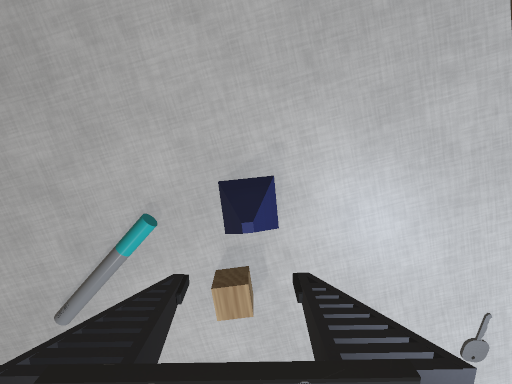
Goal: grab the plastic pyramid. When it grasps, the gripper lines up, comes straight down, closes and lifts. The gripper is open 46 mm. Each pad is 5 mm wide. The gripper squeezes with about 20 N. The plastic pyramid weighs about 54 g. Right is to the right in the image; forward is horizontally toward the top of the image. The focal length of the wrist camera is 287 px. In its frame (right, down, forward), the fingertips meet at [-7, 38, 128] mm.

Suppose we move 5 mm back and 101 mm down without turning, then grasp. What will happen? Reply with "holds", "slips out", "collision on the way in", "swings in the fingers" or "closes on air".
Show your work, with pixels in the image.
Open fingertips: [217, 215] and [275, 215]
Their height above the table: 40 mm
Way in: clear.
The fingers overlap it by 18 mm from their tips.
Width at the pads: 21 mm
Once gripped, the pads press on it about 20° from head-on.
Weight: about 54 g
Center of mass: [248, 210], 4 mm horizontally from the middle of where it's gripped
The pads can hold that.
Answer: holds

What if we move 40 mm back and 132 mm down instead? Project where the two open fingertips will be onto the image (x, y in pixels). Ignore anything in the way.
[222, 241] and [272, 240]

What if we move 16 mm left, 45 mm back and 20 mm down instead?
[172, 332] and [255, 331]
